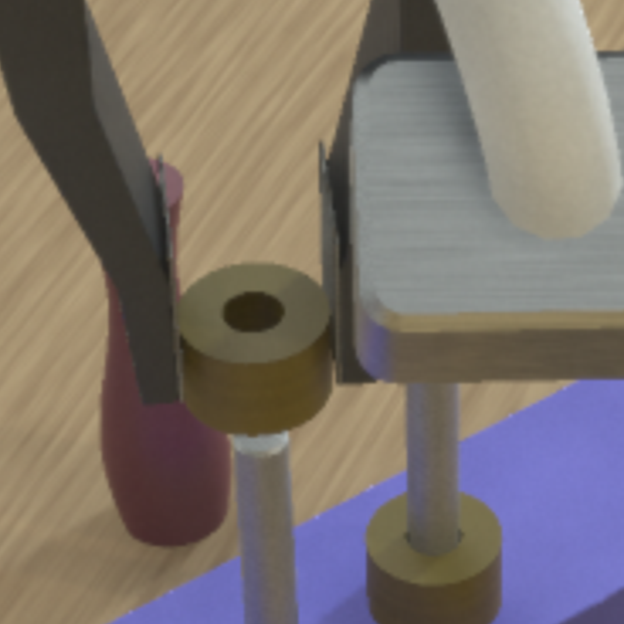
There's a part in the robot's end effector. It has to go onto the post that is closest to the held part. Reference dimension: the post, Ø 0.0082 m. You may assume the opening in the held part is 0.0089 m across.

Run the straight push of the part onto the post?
Yes. It's lined up and straight, so slide it straight on.
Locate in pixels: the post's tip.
(260, 434)
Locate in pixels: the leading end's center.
(257, 386)
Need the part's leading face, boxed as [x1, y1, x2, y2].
[182, 336, 332, 438]
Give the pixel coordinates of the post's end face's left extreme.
(236, 436)
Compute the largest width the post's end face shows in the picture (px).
48
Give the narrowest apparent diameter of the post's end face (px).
33
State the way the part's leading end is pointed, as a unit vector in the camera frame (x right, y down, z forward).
[-0.01, 0.76, 0.65]
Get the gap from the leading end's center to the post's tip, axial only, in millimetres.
9.4
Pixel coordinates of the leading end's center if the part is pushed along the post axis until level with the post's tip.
(260, 434)
